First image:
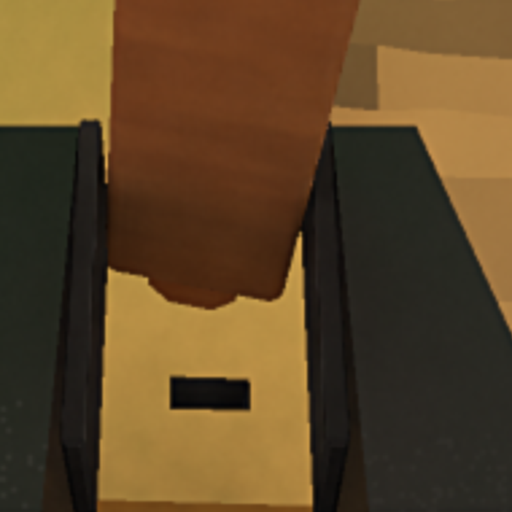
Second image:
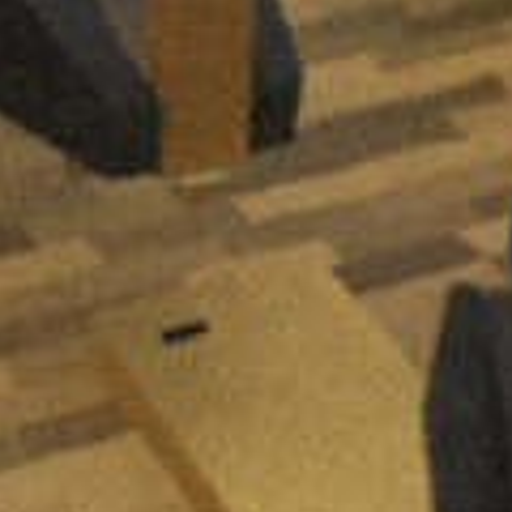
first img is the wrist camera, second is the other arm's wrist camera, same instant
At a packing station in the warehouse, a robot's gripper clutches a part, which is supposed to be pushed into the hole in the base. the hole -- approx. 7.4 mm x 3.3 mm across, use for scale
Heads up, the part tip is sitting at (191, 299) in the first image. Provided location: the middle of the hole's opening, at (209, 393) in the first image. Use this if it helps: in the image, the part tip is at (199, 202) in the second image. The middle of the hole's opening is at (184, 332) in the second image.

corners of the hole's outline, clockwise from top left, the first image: (169, 376), (249, 378), (250, 411), (169, 408)
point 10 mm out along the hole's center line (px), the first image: (219, 347)
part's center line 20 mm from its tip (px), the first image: (213, 156)
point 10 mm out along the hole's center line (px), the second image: (183, 278)
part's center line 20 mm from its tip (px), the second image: (199, 82)
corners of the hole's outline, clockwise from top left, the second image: (157, 333), (202, 319), (211, 331), (166, 345)
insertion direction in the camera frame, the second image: [0.03, 0.73, 0.68]
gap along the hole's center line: 21.5 mm
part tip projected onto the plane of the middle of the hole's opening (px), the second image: (199, 321)
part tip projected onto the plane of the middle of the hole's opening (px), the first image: (175, 405)
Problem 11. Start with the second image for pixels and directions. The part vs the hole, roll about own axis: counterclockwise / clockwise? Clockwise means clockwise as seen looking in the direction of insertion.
clockwise
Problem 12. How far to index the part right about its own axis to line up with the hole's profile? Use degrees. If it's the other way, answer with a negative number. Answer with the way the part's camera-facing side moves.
10
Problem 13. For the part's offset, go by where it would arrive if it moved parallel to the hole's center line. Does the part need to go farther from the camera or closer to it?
Closer to the camera, by 2.5 mm.
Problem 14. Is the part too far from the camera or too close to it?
Too far from the camera, by 2.5 mm.
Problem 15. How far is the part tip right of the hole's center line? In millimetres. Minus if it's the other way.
2.3
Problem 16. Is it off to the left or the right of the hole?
right
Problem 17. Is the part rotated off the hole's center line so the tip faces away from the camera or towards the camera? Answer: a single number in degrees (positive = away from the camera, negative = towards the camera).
1
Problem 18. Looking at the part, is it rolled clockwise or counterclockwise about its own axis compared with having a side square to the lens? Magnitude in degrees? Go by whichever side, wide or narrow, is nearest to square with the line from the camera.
Unclear from this view: probably between 13° clockwise and 23° counterclockwise. I'd look again from closer, or from another side.
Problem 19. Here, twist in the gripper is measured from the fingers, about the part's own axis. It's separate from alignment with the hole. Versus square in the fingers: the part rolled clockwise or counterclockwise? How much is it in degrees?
10° clockwise
